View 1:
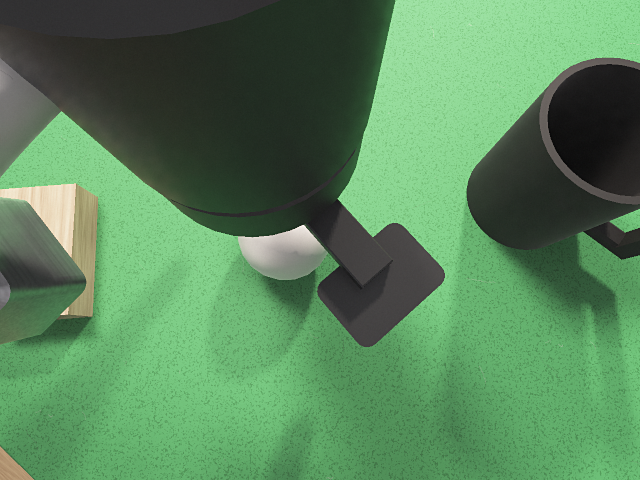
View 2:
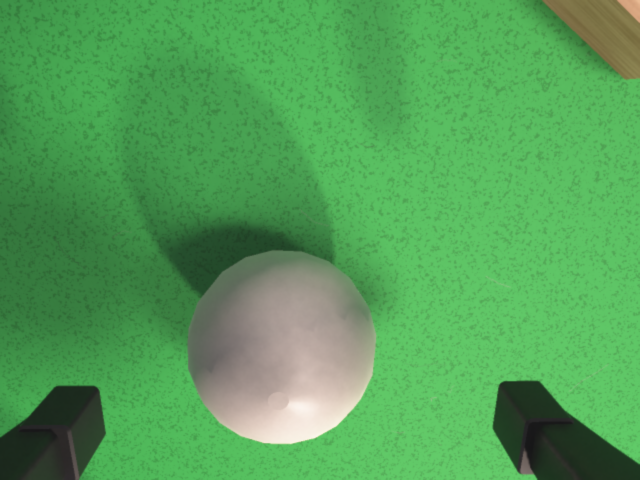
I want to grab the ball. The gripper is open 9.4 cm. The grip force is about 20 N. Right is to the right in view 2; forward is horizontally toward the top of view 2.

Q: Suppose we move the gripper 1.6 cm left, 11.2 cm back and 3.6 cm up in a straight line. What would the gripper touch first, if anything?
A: The mug
